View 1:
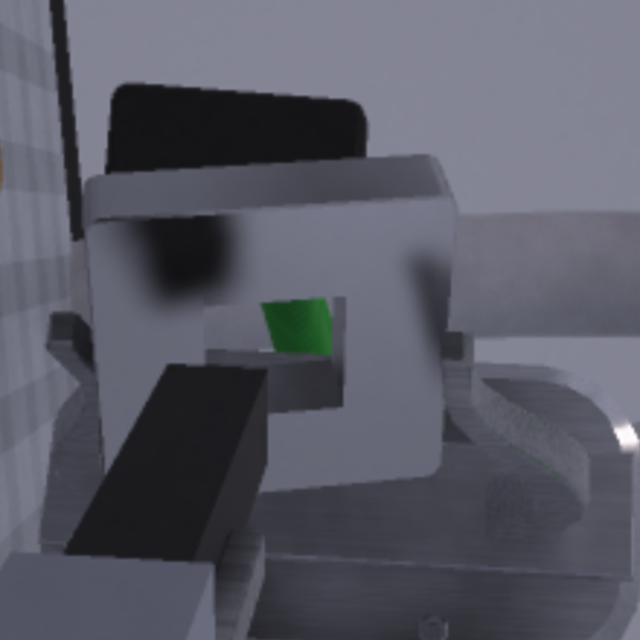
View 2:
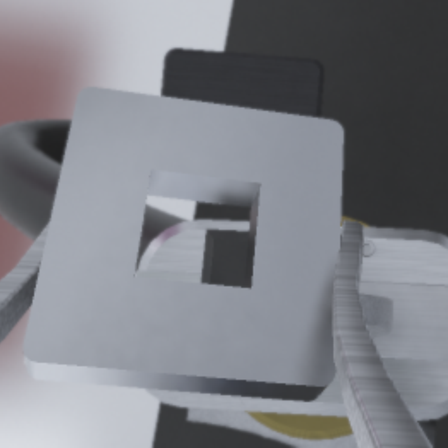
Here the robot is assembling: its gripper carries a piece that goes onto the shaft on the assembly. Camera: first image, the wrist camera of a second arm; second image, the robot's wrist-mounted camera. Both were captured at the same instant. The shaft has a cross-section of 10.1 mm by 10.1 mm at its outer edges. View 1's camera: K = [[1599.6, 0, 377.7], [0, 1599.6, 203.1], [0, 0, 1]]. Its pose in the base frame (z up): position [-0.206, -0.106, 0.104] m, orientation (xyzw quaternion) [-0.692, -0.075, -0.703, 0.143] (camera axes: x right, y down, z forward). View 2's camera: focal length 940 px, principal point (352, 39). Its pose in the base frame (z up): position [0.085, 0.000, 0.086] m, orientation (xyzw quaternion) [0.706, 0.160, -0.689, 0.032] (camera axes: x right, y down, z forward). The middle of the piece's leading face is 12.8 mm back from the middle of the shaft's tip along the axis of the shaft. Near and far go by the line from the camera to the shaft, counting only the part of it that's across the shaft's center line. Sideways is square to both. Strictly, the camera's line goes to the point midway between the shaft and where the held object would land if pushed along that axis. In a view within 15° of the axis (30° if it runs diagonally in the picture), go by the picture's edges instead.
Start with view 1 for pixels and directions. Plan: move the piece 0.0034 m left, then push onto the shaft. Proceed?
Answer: No. Tilt the piece's tail end 20° right and 9° away from the camera, pivoting on its leading end. Then make that move, and slide it straight on.
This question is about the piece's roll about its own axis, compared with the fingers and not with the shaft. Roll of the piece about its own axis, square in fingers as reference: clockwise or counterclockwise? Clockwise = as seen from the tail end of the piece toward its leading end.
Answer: counterclockwise
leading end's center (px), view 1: (275, 358)
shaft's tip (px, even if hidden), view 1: (221, 405)
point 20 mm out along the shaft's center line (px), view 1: (252, 334)
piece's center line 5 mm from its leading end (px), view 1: (269, 331)
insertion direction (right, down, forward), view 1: [-0.08, 0.28, -0.96]
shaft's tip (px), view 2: (232, 261)
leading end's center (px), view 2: (193, 251)
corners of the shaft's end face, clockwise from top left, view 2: (214, 239), (255, 241), (252, 284), (209, 282)
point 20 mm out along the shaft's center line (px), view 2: (209, 247)
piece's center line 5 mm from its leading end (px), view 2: (197, 238)
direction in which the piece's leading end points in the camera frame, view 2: [-0.24, 0.54, 0.81]
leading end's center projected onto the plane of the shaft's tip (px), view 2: (209, 259)
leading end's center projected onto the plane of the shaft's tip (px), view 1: (256, 406)
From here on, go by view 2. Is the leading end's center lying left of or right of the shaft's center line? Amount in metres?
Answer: 0.0036 m left
